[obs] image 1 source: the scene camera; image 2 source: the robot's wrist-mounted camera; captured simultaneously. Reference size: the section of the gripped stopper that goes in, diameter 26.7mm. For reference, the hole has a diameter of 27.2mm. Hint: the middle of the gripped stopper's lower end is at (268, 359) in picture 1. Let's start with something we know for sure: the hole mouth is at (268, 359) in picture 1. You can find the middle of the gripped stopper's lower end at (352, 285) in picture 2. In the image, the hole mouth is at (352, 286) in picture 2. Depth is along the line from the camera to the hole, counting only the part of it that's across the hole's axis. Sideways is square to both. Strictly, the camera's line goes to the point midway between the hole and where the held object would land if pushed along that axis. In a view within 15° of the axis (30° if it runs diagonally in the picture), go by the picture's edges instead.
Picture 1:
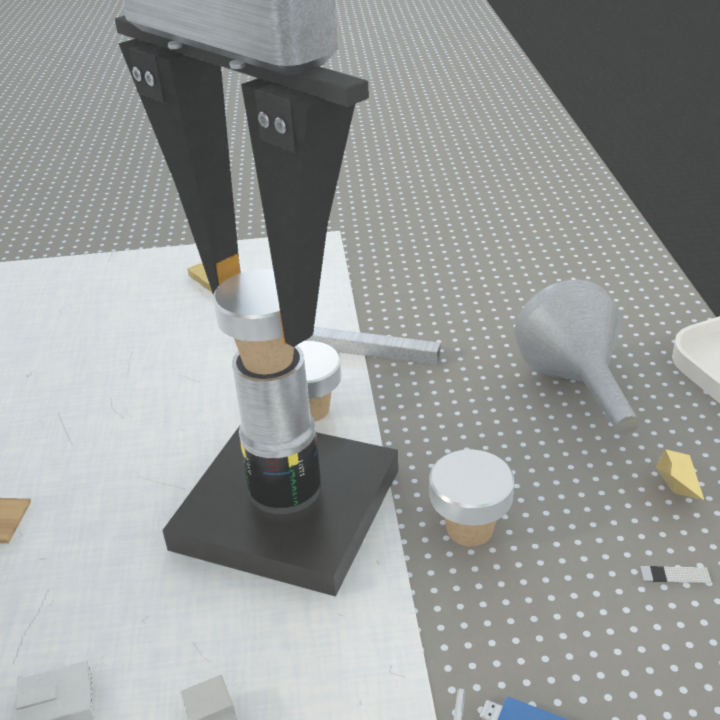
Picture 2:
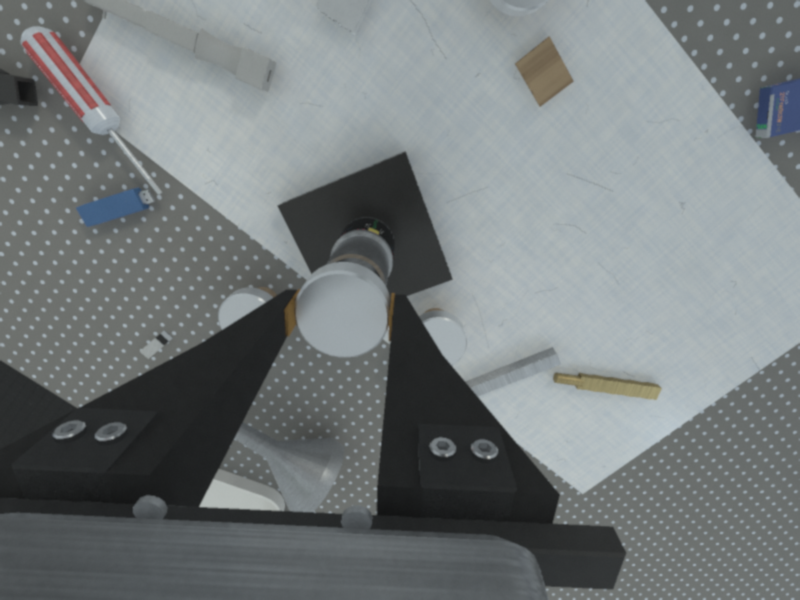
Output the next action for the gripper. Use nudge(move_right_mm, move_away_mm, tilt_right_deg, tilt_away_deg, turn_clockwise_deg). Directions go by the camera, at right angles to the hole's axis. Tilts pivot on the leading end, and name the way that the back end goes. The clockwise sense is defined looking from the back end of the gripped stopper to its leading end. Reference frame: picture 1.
nudge(0.0, 0.3, 0, 0, 0)
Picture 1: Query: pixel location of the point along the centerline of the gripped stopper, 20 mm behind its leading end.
(262, 319)
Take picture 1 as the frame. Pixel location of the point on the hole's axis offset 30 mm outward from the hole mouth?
(260, 299)
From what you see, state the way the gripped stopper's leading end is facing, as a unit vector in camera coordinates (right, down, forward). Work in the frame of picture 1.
[0.04, 0.81, 0.59]
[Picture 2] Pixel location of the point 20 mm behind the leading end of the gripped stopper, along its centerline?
(346, 303)
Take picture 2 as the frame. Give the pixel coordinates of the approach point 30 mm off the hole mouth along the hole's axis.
(343, 313)
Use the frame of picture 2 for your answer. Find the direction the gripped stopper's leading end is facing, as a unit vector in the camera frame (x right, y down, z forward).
[0.02, -0.39, 0.92]
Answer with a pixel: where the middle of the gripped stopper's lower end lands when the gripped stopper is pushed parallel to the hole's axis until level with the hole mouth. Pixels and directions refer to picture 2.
(352, 285)
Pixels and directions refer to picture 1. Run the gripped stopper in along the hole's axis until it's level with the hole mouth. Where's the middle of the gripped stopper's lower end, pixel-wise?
(268, 359)
